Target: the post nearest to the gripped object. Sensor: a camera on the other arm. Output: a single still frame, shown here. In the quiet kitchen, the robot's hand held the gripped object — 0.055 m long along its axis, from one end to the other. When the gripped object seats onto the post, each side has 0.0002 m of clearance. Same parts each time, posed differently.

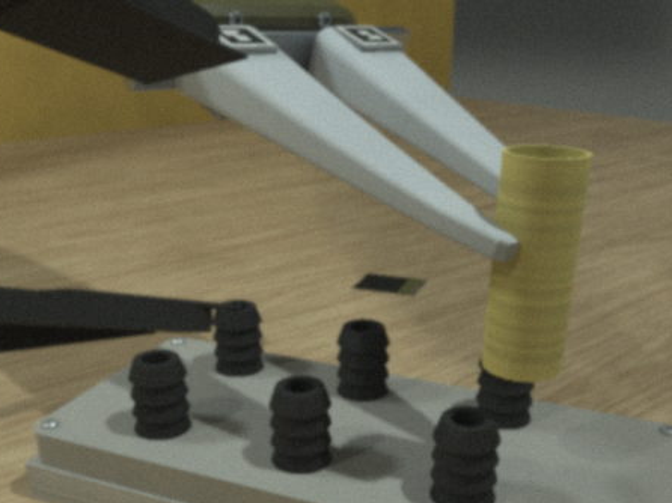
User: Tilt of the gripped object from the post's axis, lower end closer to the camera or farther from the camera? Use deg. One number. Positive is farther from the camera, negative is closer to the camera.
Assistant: -1
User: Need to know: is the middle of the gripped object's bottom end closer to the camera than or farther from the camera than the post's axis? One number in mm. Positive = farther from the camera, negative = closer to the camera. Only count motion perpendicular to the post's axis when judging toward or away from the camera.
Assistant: 10
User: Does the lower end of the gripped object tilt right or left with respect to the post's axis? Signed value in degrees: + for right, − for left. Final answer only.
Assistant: -1
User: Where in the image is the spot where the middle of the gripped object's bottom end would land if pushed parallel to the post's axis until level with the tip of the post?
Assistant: (517, 405)
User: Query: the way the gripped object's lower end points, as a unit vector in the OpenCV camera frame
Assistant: [-0.02, 0.92, 0.40]

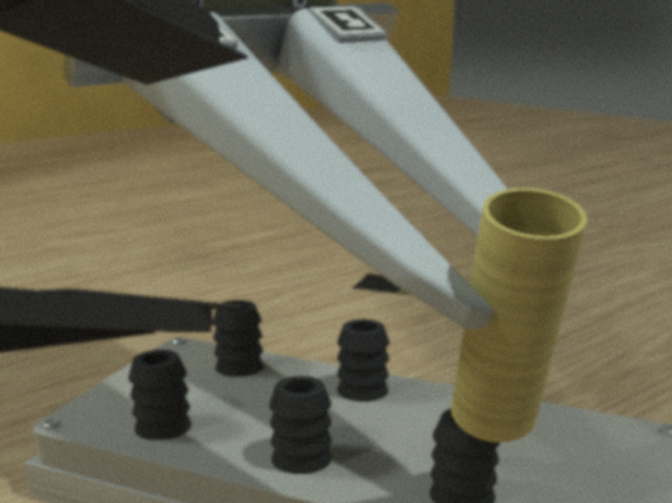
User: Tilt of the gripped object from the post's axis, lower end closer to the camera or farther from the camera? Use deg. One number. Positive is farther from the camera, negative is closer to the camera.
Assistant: 15
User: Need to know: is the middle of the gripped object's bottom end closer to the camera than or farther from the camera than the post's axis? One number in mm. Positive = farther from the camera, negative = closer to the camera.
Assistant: -10
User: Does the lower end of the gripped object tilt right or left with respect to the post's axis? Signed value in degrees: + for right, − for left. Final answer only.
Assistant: -5
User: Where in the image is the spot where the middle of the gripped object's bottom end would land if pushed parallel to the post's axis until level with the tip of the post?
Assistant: (491, 440)
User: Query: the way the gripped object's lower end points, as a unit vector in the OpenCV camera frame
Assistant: [-0.02, 0.77, 0.64]

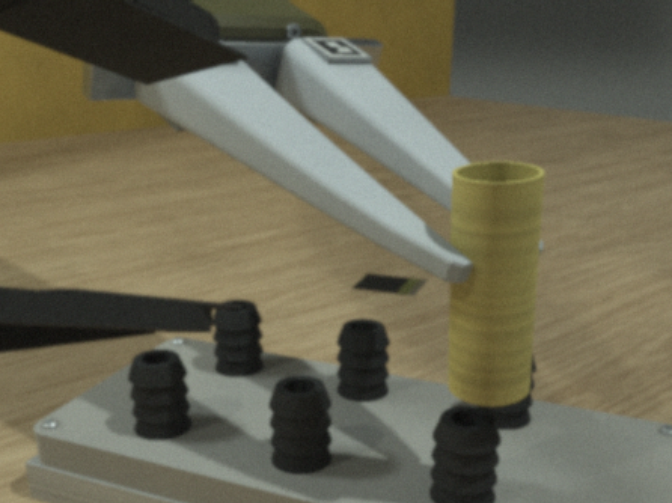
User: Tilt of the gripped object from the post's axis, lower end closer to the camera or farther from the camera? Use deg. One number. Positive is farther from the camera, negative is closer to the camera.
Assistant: 2
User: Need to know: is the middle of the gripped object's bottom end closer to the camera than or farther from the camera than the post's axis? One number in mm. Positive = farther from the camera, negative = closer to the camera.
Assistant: 1
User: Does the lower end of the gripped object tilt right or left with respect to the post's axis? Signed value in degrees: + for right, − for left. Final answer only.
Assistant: 2
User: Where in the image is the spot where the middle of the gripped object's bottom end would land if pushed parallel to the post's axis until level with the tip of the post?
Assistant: (485, 418)
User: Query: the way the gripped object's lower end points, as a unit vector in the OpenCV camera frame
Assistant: [0.04, 0.90, 0.44]

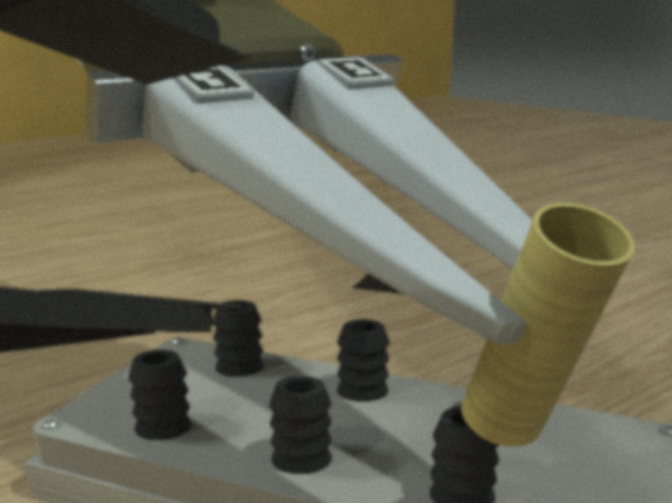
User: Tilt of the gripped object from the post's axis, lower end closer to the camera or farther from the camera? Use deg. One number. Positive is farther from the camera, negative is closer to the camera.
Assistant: 18
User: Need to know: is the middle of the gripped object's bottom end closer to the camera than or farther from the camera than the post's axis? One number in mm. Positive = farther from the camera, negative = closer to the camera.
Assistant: -8
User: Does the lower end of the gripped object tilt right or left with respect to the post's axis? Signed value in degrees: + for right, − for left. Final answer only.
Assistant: -13
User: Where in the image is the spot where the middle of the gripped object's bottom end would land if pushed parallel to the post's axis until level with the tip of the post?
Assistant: (500, 437)
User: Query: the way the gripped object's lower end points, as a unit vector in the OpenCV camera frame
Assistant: [-0.15, 0.71, 0.69]

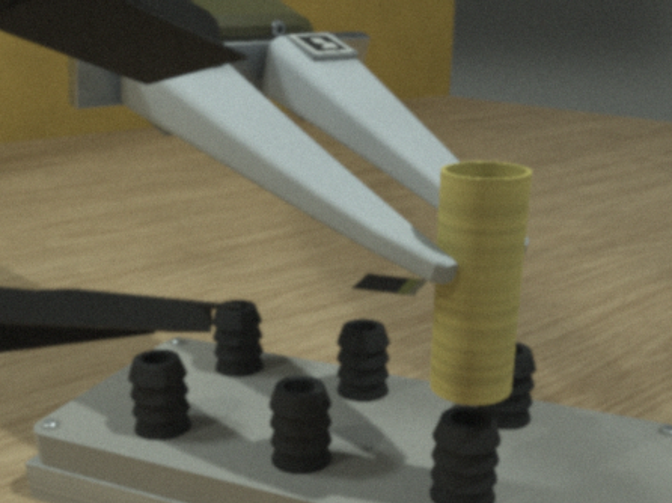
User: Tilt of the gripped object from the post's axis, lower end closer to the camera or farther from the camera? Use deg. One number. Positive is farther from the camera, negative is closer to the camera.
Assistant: 0
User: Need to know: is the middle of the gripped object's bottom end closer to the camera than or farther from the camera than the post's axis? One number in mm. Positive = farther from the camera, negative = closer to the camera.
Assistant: 0
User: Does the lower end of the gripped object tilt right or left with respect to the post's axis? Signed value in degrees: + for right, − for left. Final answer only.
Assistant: 0
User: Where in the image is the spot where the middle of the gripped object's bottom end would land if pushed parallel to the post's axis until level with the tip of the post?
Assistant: (467, 418)
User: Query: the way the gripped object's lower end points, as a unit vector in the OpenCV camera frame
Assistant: [0.00, 0.91, 0.41]

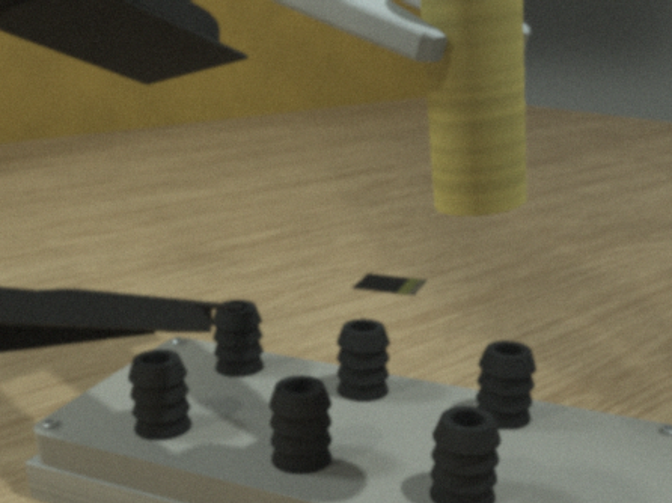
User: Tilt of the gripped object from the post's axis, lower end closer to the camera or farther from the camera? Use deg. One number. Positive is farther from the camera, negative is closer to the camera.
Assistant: 2
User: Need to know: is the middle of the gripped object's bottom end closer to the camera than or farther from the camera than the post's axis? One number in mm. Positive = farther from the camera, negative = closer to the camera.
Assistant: -4
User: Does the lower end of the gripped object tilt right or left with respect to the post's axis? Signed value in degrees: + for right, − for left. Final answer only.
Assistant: 7
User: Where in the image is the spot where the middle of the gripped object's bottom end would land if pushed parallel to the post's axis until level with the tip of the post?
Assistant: (464, 425)
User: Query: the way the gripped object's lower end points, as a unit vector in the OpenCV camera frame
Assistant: [0.12, 0.90, 0.43]

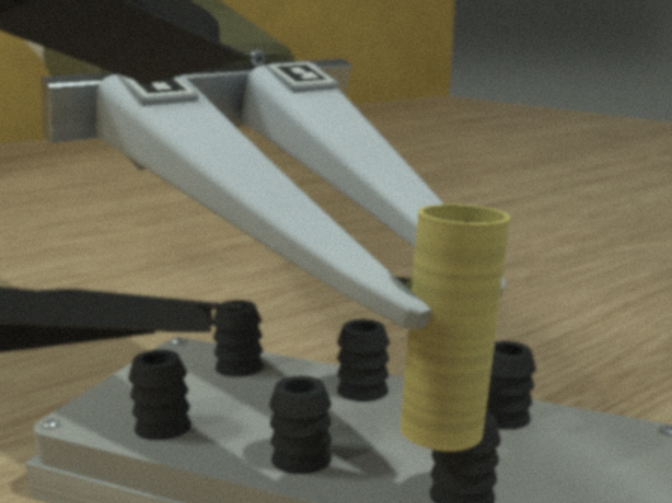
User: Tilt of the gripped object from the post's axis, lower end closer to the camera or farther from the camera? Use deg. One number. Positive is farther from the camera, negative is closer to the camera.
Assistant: -2
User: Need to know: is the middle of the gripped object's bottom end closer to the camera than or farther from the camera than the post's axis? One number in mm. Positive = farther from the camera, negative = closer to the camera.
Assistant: -9
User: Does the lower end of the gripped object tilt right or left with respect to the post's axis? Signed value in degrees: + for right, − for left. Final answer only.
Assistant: -2
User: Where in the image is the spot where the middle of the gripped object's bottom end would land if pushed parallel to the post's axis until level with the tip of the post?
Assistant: (440, 434)
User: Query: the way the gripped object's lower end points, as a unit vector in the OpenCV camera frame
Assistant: [-0.04, 0.92, 0.38]

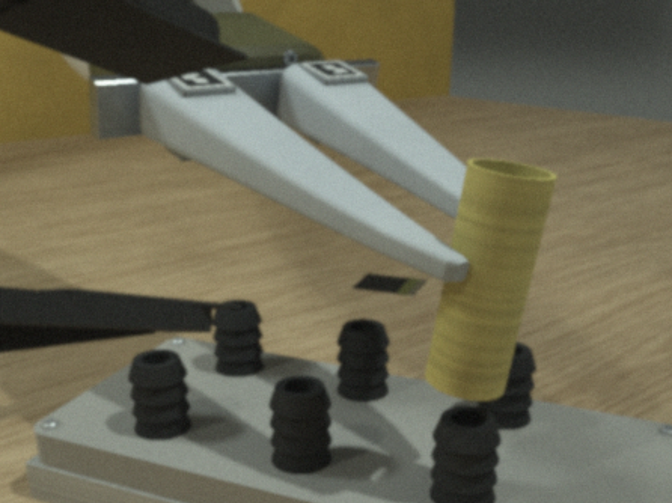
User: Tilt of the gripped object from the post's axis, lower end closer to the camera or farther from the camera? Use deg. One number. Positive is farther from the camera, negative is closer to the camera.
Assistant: -2
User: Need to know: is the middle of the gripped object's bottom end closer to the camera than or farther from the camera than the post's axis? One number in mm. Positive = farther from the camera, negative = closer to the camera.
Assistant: 1
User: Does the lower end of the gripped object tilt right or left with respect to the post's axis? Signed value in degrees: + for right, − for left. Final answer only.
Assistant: -8
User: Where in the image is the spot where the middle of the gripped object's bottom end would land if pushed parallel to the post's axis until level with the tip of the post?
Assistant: (461, 415)
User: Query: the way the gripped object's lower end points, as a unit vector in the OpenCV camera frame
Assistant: [-0.13, 0.90, 0.41]
